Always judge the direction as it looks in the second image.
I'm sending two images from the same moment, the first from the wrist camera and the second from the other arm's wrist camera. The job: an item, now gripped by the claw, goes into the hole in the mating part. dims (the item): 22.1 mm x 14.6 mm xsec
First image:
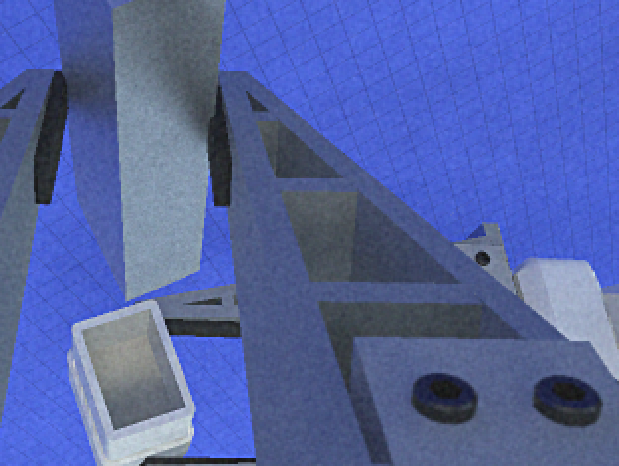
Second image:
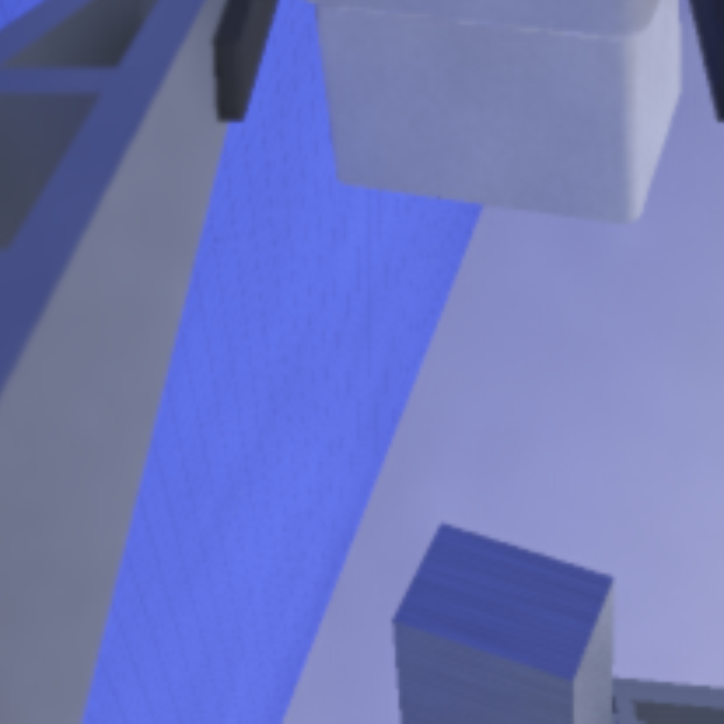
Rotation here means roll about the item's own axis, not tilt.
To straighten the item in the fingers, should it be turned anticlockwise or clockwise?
Anticlockwise
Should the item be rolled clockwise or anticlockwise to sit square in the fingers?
Anticlockwise
